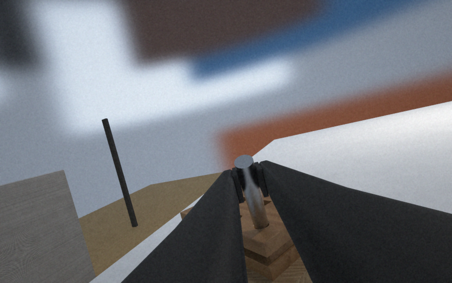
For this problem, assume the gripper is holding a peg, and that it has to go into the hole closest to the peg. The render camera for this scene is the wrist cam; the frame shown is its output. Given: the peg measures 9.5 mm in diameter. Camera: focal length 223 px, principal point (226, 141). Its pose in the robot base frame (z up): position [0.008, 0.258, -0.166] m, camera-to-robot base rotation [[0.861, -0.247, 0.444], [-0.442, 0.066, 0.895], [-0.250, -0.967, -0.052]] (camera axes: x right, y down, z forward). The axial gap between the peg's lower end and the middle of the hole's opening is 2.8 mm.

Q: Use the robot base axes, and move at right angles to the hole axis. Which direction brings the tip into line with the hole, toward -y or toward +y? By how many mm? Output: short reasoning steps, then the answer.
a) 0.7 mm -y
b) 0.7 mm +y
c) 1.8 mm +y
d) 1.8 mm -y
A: Move to the right ≈ 0.0 mm, along [0.87, -0.50, 0.00]
Move away from the viewer ≈ 2.1 mm, along [0.50, 0.87, 0.00]
y: 0.0 × -0.5 + 2.1 × 0.87 = 1.8 mm
So: c

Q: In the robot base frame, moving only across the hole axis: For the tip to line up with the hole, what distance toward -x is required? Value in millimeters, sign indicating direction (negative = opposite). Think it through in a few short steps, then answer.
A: Move to the right ≈ 0.0 mm, along [0.87, -0.50, 0.00]
Move away from the viewer ≈ 2.1 mm, along [0.50, 0.87, 0.00]
x: 0.0 × 0.87 + 2.1 × 0.5 = 1.0 mm
So: -1.0

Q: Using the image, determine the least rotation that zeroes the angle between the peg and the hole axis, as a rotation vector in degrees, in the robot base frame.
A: [-28, 17, 0]

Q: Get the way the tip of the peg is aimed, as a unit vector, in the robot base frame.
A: [0.29, 0.47, -0.84]

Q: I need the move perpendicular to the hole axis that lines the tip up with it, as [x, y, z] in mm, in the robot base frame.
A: [1.0, 1.8, 0.0]

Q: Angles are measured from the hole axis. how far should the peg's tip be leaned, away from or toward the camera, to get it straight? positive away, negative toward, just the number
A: -33°
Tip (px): (260, 221)
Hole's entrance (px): (261, 224)
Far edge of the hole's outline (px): (260, 221)
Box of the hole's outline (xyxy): [253, 220, 268, 228]
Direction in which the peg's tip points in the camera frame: [0.25, 0.77, 0.59]
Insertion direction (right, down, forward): [0.25, 0.97, 0.05]
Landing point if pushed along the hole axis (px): (261, 226)
